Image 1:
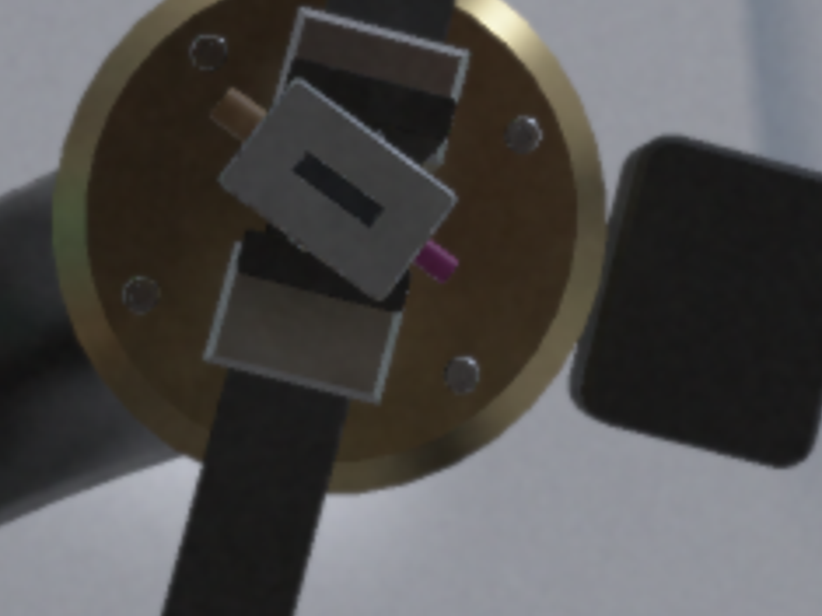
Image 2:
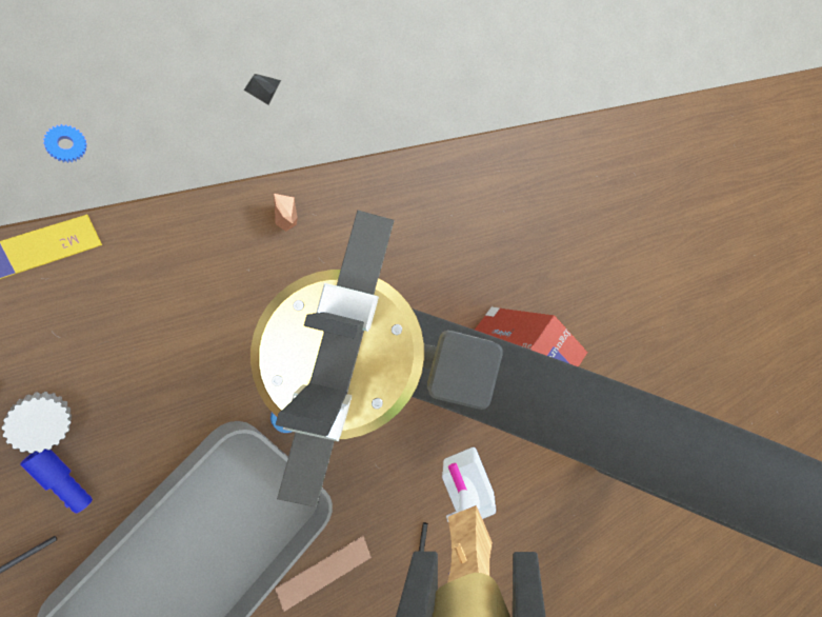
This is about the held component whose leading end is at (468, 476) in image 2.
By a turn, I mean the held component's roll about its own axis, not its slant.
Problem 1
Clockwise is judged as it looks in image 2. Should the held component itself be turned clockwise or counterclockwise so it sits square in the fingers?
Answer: clockwise

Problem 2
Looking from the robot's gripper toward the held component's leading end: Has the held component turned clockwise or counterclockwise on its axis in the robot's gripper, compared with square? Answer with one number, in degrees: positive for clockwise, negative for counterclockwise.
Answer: -22

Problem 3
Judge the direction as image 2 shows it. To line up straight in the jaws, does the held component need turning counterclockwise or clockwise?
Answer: clockwise

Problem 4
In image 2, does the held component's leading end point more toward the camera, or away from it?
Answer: away
